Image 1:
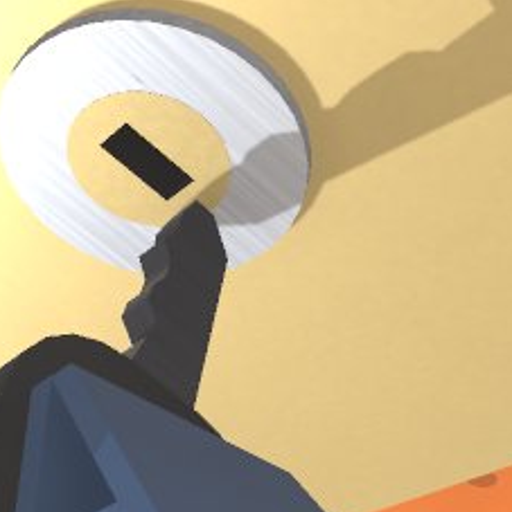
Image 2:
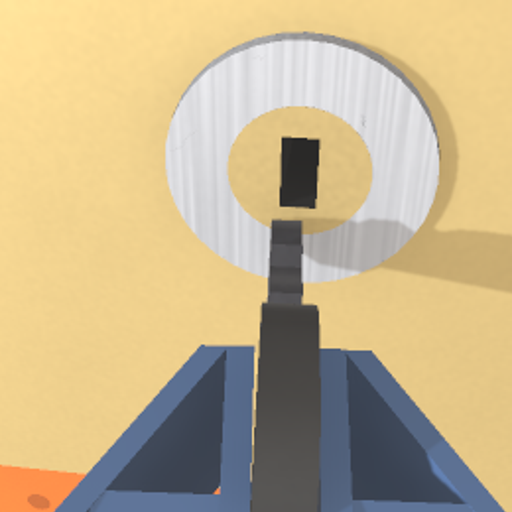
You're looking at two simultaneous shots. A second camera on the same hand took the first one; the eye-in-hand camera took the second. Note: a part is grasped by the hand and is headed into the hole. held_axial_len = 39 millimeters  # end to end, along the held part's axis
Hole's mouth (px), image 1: (147, 162)
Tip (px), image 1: (192, 216)
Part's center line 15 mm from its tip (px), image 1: (154, 358)
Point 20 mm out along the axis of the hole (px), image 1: (68, 371)
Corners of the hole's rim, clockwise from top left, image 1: (99, 145), (126, 121), (195, 179), (167, 200)
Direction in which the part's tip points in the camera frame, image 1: [0.24, -0.76, 0.61]
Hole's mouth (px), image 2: (299, 173)
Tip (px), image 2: (285, 229)
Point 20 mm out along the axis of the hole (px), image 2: (271, 328)
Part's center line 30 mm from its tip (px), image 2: (279, 491)
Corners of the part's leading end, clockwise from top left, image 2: (271, 219), (301, 220), (300, 238), (270, 237)
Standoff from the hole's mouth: 0.3 mm
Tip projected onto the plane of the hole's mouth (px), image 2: (286, 227)
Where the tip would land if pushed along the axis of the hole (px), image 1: (193, 214)

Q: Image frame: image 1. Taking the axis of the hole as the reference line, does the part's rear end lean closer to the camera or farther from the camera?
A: Closer

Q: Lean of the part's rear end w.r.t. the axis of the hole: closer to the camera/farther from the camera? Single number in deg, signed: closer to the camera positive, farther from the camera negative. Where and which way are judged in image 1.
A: 5

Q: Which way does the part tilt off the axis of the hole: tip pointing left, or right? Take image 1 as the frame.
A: Left

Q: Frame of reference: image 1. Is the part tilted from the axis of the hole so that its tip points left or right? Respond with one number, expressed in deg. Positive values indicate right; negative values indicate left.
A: -2

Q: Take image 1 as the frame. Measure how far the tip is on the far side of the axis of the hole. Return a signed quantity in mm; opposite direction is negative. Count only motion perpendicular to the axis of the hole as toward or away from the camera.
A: 3.3

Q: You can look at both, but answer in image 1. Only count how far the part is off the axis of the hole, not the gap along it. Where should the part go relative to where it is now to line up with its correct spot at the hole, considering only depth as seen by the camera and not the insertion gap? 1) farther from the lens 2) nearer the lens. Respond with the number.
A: 2

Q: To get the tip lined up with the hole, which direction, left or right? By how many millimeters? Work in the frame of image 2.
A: Right, 0.3 mm

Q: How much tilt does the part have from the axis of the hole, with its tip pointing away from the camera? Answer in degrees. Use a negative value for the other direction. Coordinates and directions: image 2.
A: 1
